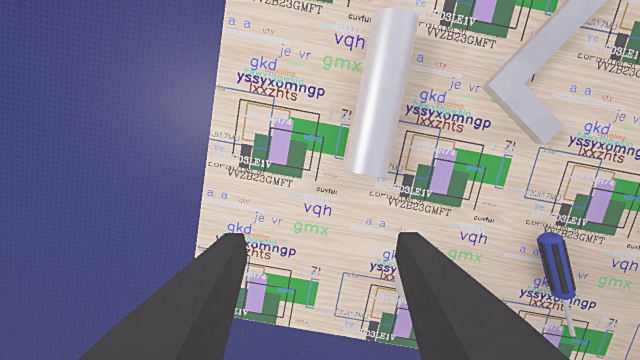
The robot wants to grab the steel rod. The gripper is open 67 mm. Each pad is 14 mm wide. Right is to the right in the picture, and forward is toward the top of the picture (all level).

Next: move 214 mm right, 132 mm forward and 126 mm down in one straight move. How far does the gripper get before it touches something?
All the way

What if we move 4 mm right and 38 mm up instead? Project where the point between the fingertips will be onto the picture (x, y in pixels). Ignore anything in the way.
(333, 291)

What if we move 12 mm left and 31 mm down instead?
(299, 222)
